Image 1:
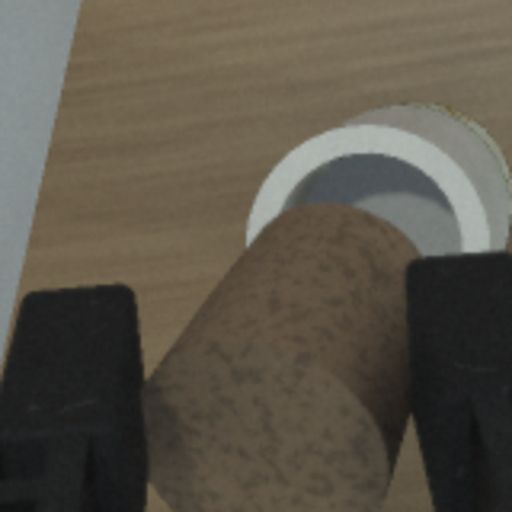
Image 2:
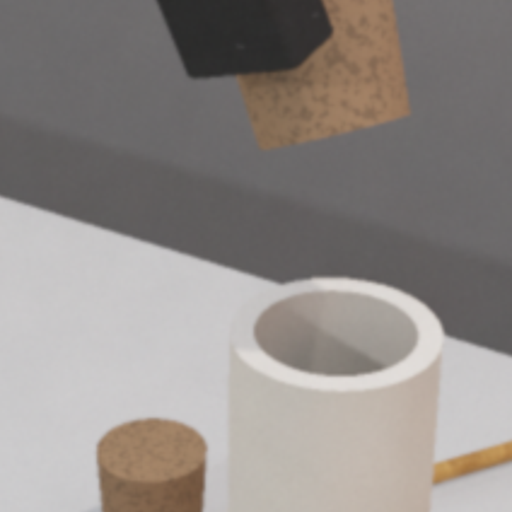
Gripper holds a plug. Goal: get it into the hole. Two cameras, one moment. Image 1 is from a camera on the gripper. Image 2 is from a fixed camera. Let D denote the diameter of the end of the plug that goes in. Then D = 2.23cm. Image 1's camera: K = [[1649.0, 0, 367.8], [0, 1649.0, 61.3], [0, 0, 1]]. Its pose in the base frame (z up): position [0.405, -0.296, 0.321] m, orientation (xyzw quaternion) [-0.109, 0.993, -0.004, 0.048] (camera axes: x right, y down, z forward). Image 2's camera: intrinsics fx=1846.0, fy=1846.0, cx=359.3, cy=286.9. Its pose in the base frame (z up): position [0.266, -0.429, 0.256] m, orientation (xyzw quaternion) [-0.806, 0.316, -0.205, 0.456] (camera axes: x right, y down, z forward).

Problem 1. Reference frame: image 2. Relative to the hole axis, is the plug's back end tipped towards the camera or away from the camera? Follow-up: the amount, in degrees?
Away, 23 degrees
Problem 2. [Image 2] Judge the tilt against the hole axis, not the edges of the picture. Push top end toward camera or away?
toward
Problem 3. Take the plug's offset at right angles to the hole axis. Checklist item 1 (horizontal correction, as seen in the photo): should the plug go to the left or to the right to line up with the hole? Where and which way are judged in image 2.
Right
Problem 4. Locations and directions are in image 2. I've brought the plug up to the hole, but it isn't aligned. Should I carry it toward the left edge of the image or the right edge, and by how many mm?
The right edge, 1 mm
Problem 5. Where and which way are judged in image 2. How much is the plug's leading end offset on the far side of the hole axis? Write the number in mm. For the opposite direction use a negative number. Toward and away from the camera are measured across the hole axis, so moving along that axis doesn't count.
+1
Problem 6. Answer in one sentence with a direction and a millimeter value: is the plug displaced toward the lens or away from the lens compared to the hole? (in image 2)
It is displaced 1 mm away from the lens.
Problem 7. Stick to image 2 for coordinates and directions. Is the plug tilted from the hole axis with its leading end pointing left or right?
Right
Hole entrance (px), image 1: (367, 247)
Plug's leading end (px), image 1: (339, 289)
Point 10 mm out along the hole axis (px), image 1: (358, 256)
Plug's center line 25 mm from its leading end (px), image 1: (266, 439)
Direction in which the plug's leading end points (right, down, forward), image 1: [0.25, -0.41, 0.88]
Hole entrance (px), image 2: (336, 331)
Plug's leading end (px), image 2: (335, 131)
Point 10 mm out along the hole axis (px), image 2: (338, 269)
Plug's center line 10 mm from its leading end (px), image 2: (317, 56)
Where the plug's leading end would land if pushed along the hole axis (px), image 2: (327, 329)
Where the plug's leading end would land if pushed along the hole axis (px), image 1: (368, 259)
